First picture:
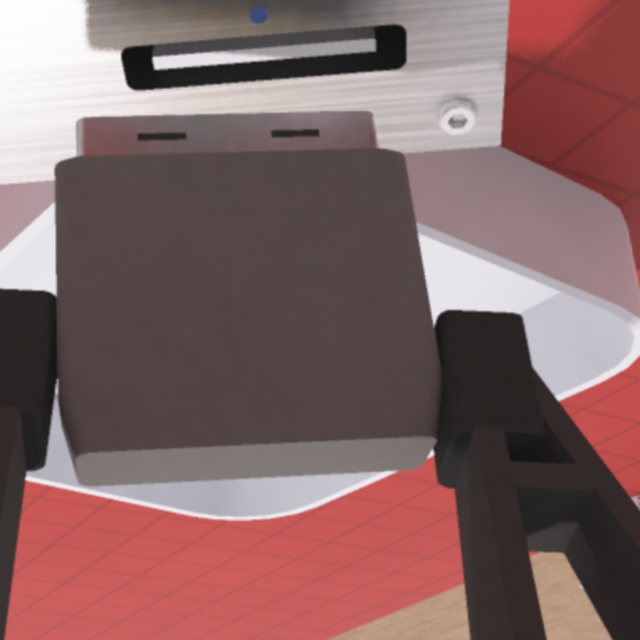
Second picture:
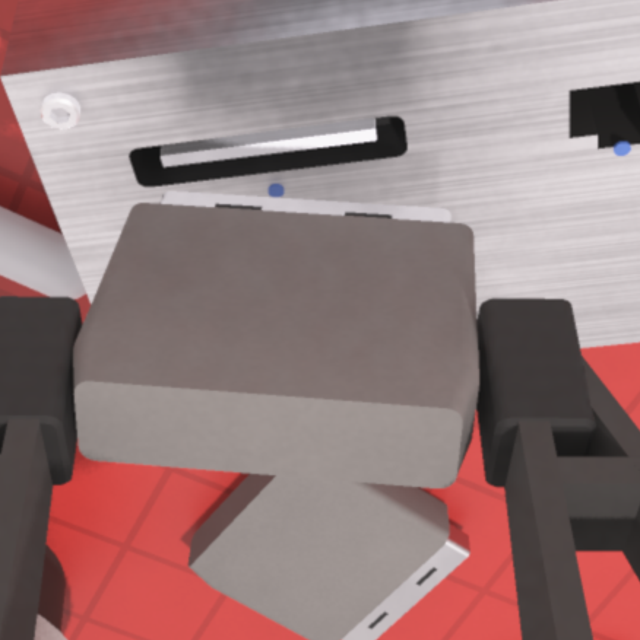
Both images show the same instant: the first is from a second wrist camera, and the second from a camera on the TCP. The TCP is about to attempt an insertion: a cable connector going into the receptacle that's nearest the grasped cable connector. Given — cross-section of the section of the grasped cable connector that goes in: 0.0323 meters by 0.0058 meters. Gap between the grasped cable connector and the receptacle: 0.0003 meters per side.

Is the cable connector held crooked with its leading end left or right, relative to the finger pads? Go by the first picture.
Left

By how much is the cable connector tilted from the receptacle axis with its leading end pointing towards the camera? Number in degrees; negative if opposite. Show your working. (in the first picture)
If it were straight, the cable connector would be seen about 39° from end-on
It's seen about 54° from end-on
Its tail end leans 54 - 39 = 15° farther from the camera, so its leading end points closer to the camera
Answer: +15

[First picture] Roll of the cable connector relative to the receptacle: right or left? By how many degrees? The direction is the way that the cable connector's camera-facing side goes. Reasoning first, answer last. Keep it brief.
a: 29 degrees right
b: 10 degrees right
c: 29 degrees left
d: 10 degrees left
Across its leading end, its midline runs from (76, 131) to (370, 124)
Matched to the receptacle, that would run from (79, 146) to (372, 109)
So it's rolled about 10° right
Answer: b
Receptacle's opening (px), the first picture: (263, 58)
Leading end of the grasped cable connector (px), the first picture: (225, 128)
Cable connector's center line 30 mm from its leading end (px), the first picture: (248, 377)
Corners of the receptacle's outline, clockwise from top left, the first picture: (118, 47), (406, 22), (407, 69), (127, 92)
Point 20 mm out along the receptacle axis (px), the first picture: (264, 172)
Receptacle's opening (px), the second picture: (267, 152)
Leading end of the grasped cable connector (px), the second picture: (304, 221)
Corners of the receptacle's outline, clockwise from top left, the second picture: (126, 149), (403, 114), (408, 155), (139, 189)
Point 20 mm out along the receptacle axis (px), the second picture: (266, 273)
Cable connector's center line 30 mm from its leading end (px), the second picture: (276, 376)
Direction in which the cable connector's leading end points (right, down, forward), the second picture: [0.11, -0.54, 0.84]
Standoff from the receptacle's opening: 12.3 mm
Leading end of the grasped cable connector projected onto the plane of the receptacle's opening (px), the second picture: (303, 149)
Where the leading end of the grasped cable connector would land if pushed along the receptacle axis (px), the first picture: (226, 60)

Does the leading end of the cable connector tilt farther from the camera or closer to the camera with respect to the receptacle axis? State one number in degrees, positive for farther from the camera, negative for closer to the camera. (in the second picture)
+15

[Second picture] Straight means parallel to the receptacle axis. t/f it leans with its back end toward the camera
true
